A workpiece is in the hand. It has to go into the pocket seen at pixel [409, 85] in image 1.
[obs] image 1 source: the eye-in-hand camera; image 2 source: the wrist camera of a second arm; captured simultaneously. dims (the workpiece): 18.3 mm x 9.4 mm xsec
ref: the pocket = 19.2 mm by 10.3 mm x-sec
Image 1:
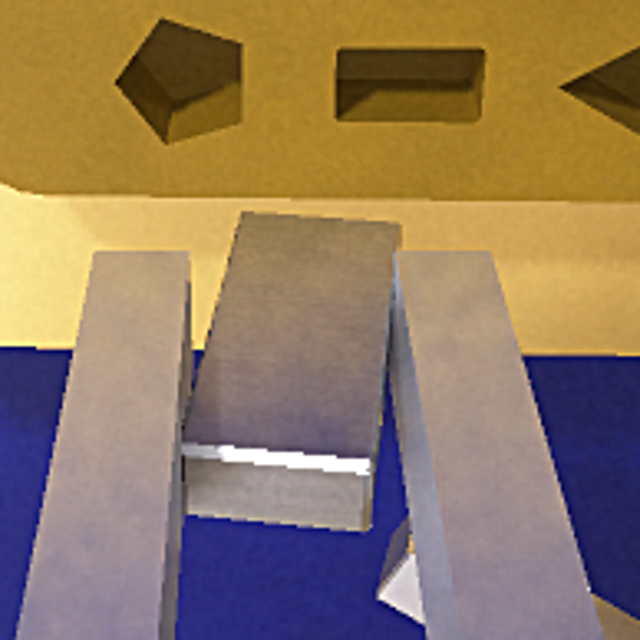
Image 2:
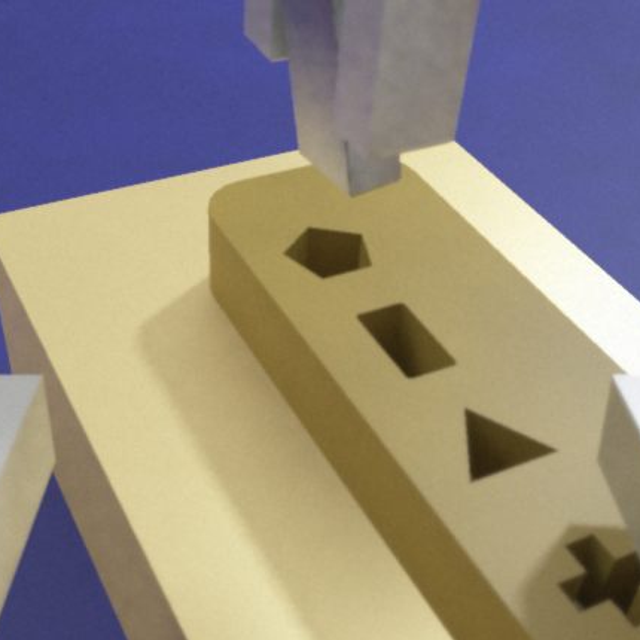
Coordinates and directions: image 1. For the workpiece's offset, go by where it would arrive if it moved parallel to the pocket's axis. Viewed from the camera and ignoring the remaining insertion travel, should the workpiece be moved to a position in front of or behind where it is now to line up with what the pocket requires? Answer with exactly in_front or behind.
in_front
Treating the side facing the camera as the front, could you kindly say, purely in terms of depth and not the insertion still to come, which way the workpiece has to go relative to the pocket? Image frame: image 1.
Toward the front
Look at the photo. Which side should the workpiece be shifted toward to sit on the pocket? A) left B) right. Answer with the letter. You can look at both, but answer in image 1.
B
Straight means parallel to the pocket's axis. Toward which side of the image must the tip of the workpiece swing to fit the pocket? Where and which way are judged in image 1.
Left
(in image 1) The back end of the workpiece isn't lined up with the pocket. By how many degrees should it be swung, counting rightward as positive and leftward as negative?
+8°
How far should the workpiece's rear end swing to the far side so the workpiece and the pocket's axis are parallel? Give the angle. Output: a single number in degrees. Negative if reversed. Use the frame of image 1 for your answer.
-6
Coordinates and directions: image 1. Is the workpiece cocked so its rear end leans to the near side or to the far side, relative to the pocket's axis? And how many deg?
6° to the far side
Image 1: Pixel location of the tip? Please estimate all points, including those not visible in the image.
(320, 246)
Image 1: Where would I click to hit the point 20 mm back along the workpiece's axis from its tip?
(299, 357)
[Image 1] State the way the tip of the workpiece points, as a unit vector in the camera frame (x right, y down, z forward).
[0.15, -0.62, 0.77]
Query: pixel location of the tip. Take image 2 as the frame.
(349, 169)
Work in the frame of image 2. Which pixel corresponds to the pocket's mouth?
(405, 339)
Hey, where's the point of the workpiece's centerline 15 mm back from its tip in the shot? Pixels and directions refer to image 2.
(341, 80)
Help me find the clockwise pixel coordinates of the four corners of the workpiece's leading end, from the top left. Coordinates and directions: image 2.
(303, 157), (346, 142), (398, 182), (352, 198)
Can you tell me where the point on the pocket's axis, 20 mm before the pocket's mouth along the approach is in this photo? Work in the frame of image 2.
(419, 245)
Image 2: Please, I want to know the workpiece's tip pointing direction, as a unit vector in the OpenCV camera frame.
[0.11, 0.74, 0.66]
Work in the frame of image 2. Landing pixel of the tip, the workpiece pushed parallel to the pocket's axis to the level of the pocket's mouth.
(336, 312)
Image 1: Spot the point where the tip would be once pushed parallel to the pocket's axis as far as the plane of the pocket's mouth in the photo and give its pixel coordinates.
(317, 139)
